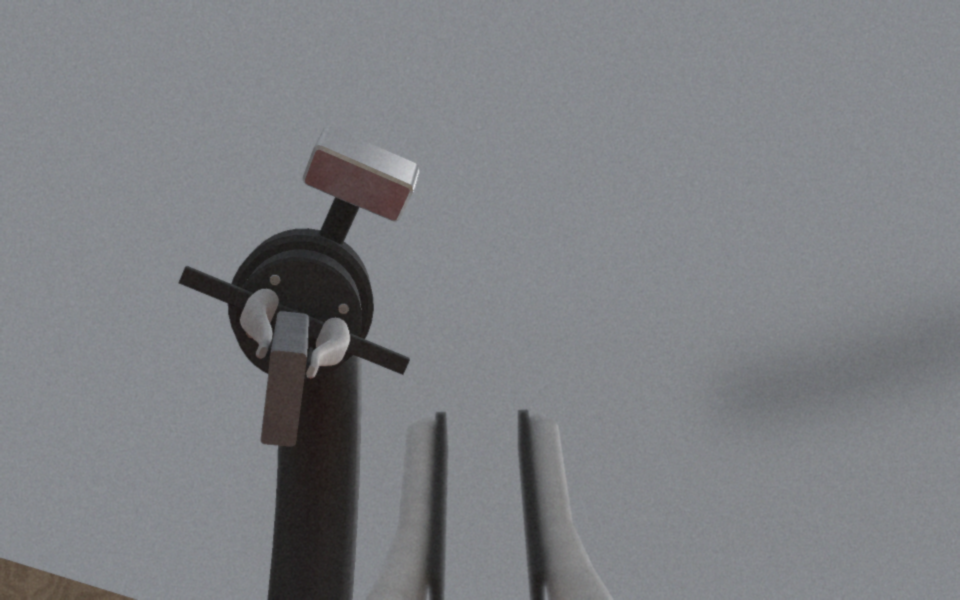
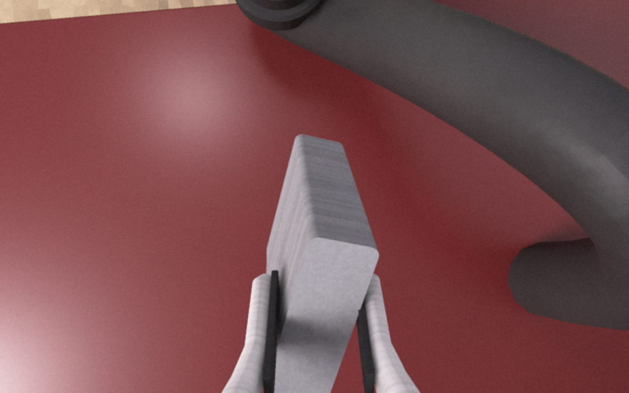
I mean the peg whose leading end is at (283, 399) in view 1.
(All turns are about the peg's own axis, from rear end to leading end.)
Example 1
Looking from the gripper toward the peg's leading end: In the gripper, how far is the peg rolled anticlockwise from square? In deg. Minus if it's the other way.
-16
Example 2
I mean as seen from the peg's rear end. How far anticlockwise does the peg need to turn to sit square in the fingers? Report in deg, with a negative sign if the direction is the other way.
16
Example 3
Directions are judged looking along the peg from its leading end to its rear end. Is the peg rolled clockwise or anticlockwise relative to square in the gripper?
anticlockwise
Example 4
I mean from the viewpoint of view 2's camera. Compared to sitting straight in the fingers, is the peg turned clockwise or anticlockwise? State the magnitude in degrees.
clockwise, 16°
